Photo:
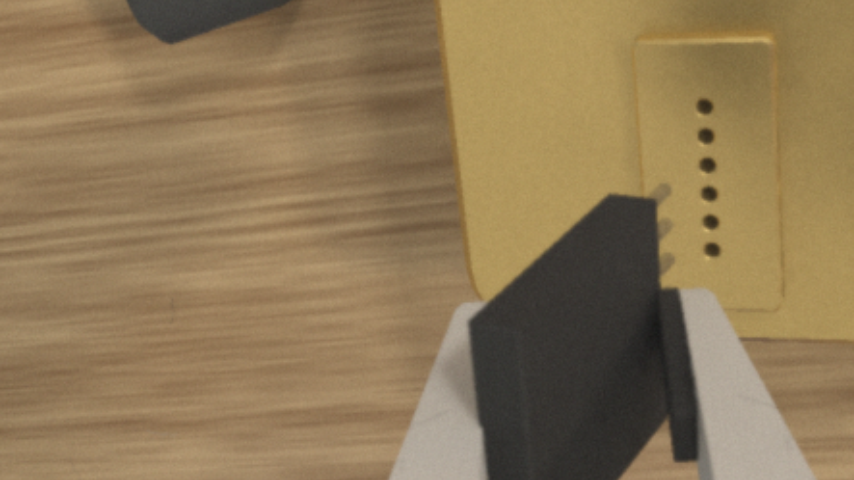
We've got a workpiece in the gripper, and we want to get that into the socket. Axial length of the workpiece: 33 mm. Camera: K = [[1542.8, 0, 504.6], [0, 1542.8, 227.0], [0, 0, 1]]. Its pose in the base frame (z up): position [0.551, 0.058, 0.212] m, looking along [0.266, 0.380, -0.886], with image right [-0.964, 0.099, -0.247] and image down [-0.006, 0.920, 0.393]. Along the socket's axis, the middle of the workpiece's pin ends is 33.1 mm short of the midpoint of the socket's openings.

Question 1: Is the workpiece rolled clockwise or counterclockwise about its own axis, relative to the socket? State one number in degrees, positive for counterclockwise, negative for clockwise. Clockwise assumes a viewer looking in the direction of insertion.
-1

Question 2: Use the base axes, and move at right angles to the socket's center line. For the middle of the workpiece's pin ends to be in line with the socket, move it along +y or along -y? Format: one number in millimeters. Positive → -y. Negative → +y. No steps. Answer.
-3.4

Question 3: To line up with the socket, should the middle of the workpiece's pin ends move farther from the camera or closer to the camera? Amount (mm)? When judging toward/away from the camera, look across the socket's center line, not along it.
3.5 mm farther

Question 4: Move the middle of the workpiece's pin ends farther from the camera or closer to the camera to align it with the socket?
farther

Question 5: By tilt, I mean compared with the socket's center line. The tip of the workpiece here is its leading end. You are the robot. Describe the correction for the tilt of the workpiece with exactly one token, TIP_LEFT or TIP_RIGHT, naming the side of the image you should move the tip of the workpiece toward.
TIP_LEFT

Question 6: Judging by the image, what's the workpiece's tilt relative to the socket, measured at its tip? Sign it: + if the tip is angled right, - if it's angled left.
12°

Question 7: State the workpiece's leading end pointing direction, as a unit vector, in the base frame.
[-0.23, -0.01, -0.97]

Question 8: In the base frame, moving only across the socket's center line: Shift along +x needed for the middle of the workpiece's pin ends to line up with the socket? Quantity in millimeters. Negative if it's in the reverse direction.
0.8

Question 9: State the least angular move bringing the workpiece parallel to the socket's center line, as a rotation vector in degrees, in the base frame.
[0, -14, 0]

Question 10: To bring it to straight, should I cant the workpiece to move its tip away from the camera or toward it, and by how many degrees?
Tip away from the camera, 5°

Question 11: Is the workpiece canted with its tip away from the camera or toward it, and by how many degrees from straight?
Tip toward the camera, 5°
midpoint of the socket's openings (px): (708, 180)
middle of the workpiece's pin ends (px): (669, 275)
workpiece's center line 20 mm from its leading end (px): (577, 374)
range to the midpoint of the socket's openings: 17.7 cm
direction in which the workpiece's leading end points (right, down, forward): [0.47, -0.39, 0.80]
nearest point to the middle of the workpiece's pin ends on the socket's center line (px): (662, 308)
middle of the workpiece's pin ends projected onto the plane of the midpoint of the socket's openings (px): (713, 152)
